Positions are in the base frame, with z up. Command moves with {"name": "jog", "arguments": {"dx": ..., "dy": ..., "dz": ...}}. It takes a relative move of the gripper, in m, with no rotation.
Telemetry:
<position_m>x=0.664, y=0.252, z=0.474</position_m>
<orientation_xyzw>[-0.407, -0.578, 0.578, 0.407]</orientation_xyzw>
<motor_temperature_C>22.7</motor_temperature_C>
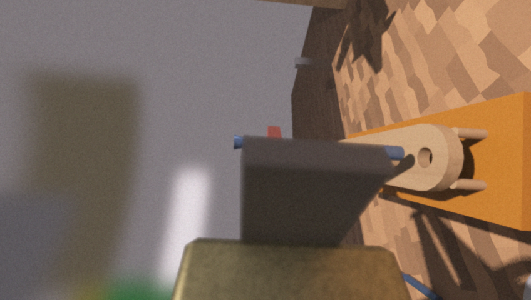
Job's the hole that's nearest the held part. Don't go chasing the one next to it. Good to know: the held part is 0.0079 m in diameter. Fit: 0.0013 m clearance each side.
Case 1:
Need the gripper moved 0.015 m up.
{"name": "jog", "arguments": {"dx": 0.000, "dy": 0.000, "dz": 0.015}}
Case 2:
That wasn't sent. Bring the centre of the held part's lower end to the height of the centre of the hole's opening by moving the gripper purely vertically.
{"name": "jog", "arguments": {"dx": 0.000, "dy": 0.000, "dz": -0.010}}
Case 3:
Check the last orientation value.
[-0.407, -0.578, 0.578, 0.407]
